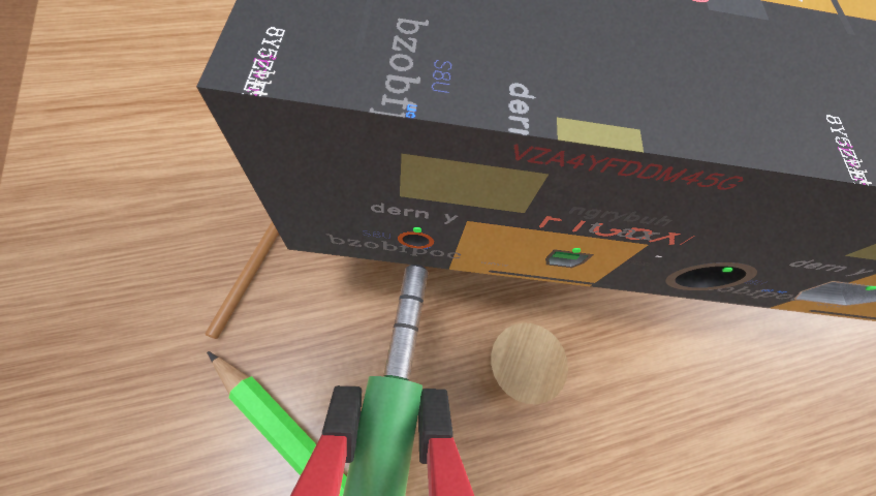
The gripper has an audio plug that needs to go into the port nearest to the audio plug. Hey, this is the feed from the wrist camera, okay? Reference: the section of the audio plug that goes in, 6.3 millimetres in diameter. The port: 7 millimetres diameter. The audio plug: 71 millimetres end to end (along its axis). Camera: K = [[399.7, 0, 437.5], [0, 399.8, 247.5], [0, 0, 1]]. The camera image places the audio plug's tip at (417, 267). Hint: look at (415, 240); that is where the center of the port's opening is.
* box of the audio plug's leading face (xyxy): [409, 264, 425, 270]
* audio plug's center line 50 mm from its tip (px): (377, 476)
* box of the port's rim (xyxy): [402, 234, 429, 246]
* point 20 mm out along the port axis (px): (406, 317)
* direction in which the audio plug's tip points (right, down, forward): [0.15, -0.89, 0.43]
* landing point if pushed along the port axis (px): (418, 255)
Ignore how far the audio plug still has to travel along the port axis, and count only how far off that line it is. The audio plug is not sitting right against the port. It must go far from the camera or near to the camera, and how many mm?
Near to the camera, by 9.2 mm.
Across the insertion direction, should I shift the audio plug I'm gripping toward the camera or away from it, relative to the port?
I should shift it toward the camera.
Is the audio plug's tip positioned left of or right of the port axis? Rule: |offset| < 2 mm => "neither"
neither
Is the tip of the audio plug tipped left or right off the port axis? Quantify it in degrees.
right, 4°
